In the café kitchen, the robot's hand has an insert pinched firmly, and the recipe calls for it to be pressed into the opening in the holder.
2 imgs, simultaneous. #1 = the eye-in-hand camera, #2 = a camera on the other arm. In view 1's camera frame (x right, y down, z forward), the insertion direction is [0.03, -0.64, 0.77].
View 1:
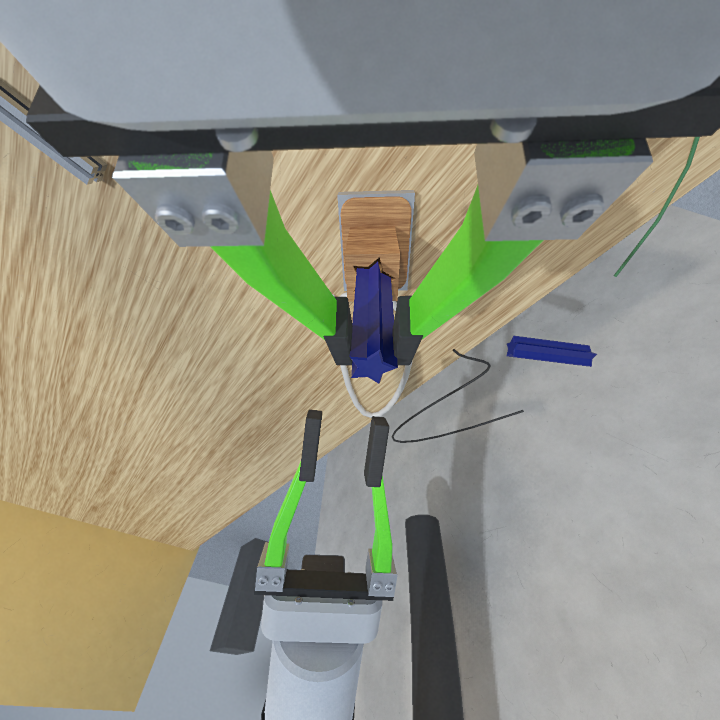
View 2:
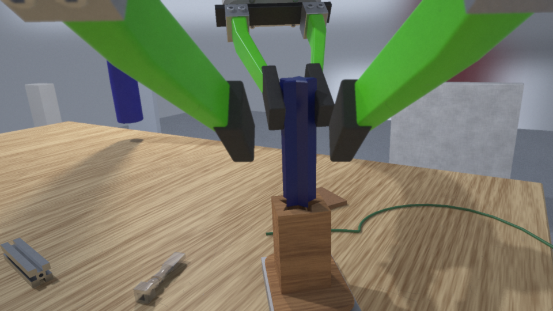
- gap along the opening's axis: 0.9 mm
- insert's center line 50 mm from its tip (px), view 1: (371, 325)
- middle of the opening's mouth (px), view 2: (299, 203)
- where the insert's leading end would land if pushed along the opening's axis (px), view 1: (372, 276)
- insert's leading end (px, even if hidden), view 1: (372, 277)

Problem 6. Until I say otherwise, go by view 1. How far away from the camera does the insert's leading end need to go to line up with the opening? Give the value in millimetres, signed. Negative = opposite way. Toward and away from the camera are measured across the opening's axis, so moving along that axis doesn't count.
1.4

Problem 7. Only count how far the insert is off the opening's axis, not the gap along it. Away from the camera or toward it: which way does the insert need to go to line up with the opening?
away
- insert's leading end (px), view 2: (298, 201)

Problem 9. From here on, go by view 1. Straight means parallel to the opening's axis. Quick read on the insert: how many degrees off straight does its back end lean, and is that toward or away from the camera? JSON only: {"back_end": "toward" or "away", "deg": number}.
{"back_end": "away", "deg": 5}

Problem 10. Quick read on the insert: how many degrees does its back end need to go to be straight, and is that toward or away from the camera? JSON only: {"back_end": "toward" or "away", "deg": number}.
{"back_end": "toward", "deg": 5}
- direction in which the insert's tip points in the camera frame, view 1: [0.03, -0.70, 0.71]
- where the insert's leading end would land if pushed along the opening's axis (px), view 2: (298, 202)
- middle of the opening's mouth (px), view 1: (372, 278)

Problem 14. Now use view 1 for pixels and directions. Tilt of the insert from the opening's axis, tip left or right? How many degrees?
0 degrees
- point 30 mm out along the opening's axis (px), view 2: (298, 160)
